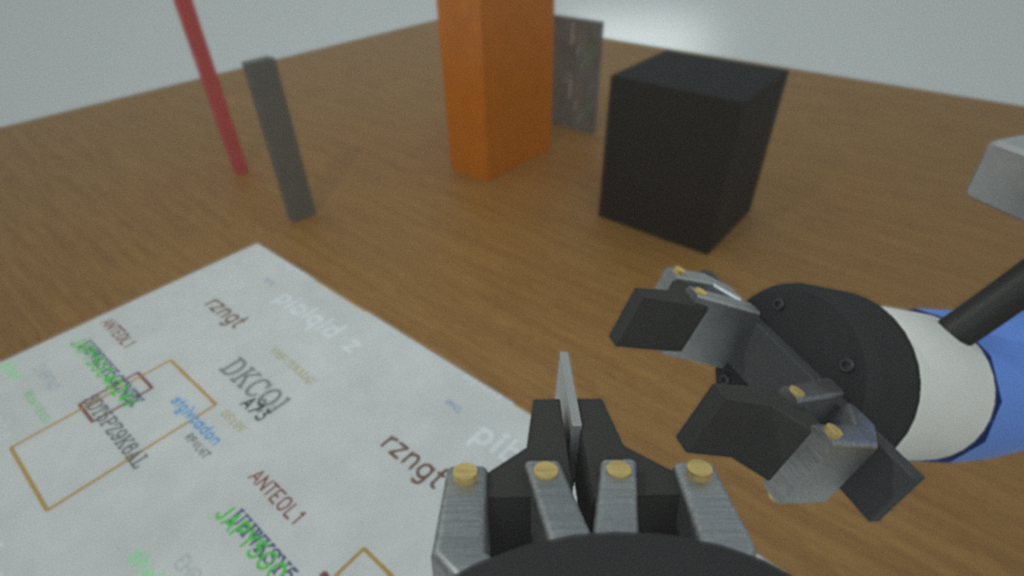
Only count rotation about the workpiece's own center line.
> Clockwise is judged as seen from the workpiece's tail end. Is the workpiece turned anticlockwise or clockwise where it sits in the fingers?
Clockwise

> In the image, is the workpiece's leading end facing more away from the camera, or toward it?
Away

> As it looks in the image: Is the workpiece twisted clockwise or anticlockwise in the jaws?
Clockwise

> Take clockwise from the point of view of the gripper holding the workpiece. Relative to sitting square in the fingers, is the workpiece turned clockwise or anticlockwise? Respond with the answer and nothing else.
Clockwise

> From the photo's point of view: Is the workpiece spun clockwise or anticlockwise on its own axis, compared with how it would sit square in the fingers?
Clockwise
